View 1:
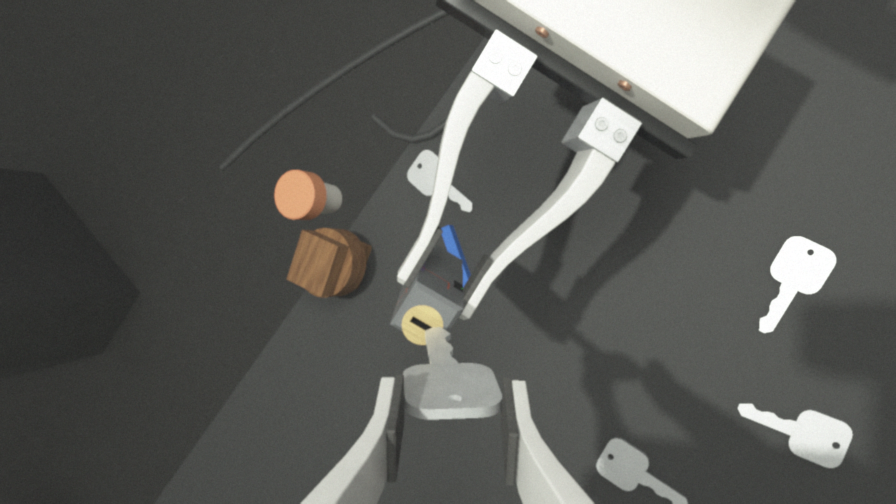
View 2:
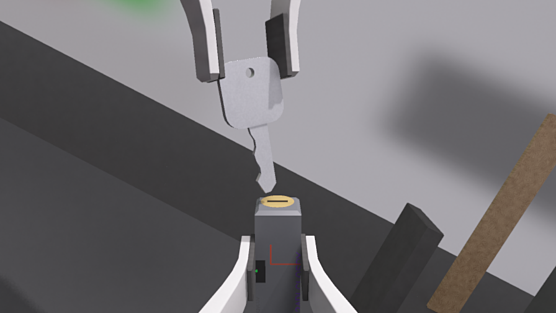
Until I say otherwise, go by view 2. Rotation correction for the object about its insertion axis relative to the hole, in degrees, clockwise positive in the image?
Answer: +30
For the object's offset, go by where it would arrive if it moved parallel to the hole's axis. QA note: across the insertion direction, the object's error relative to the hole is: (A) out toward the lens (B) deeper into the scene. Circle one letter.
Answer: A
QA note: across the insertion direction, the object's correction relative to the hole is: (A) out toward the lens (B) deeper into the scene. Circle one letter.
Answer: B
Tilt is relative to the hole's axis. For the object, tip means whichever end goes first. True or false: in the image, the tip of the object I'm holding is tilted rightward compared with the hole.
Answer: True
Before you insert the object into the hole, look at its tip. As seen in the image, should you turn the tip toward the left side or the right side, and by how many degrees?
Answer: The left side, 8 degrees
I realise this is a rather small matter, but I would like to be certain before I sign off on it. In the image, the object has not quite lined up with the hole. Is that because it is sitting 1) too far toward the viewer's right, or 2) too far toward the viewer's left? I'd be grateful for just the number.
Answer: 2
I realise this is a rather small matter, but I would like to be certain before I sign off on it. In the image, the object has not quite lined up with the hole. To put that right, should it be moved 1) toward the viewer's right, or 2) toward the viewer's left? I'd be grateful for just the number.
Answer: 1
